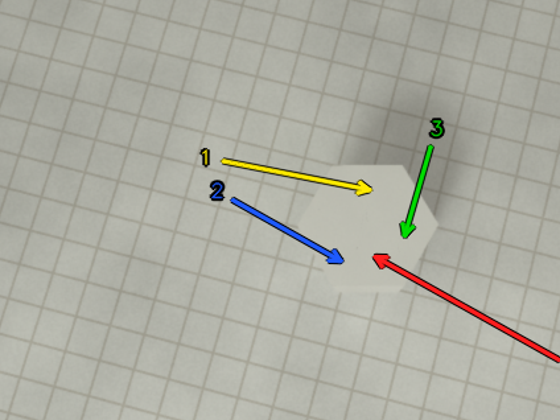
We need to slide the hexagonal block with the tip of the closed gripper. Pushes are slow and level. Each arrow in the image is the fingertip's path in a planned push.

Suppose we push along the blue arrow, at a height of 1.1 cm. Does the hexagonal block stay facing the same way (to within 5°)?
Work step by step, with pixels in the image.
The push goes from [232, 200] to [340, 260].
In the image, it goes mostly right.
The center of mass is at [367, 233].
The push's line passes below the center of mass.
Pushing right, below the center of mass, turns it counterclockwise.
Answer: No
